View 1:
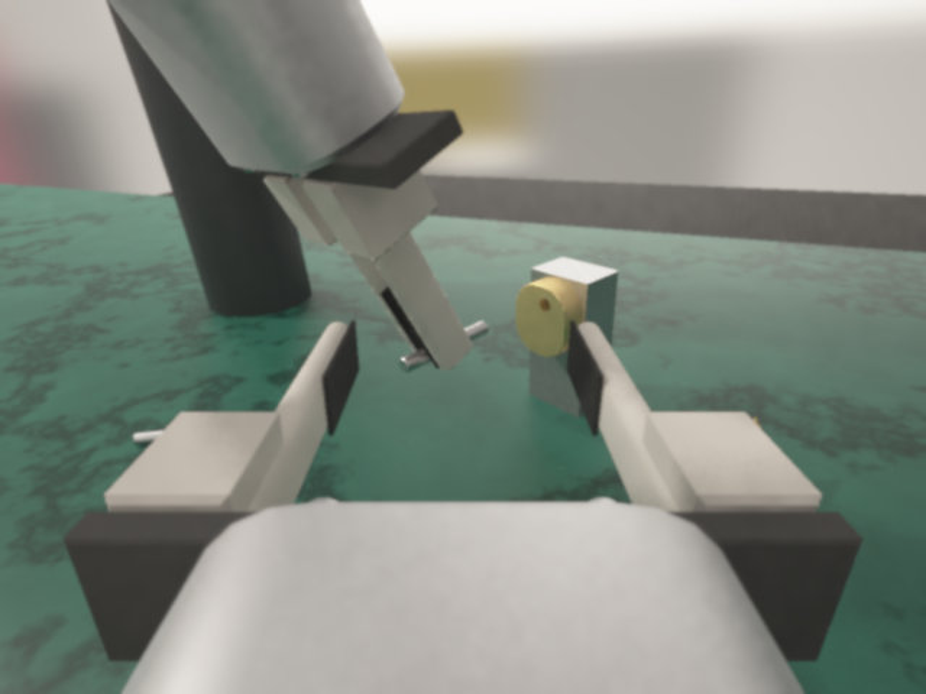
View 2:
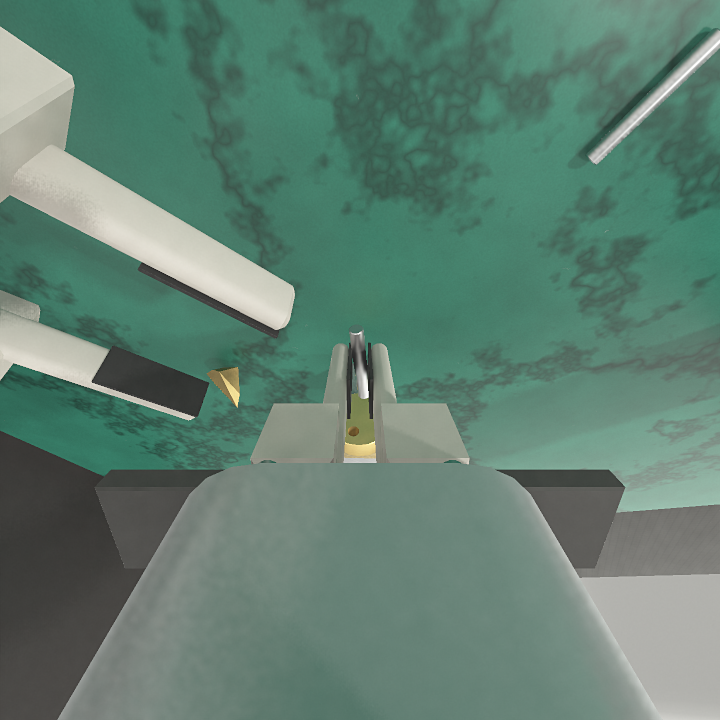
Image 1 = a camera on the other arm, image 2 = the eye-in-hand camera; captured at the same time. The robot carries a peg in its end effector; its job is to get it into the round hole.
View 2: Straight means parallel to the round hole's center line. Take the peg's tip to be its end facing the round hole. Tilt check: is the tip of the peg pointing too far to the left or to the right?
right

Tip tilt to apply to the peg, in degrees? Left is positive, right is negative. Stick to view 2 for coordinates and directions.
+2°

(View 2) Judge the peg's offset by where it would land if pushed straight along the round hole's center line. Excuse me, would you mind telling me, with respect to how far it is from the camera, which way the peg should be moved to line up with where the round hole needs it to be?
Nearer the camera

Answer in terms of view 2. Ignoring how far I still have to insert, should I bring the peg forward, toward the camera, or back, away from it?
I should bring it forward.

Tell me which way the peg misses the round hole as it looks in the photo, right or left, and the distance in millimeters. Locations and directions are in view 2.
Right, 6.7 millimeters
